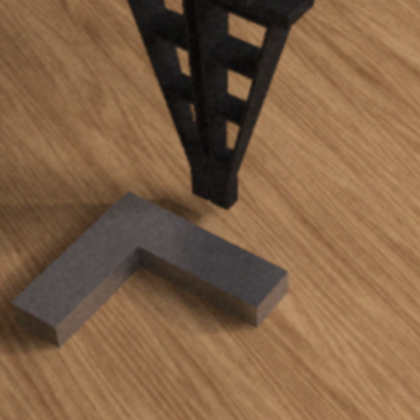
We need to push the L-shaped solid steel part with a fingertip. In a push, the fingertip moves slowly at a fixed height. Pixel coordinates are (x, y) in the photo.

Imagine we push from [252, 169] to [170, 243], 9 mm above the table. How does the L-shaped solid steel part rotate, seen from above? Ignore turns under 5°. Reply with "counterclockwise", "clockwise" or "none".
none
